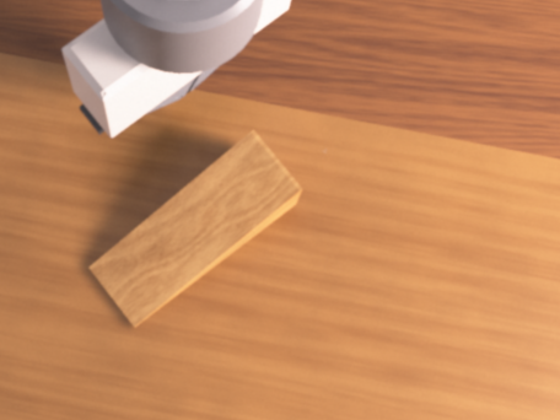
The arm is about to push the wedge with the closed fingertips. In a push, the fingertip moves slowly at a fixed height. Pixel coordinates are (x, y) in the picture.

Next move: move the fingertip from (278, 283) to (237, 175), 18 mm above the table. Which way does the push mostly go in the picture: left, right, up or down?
up

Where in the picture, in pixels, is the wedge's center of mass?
(216, 214)

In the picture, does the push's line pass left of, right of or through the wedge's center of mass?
Right of it

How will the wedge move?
It slides, and turns counterclockwise by about 30° (seen from above).
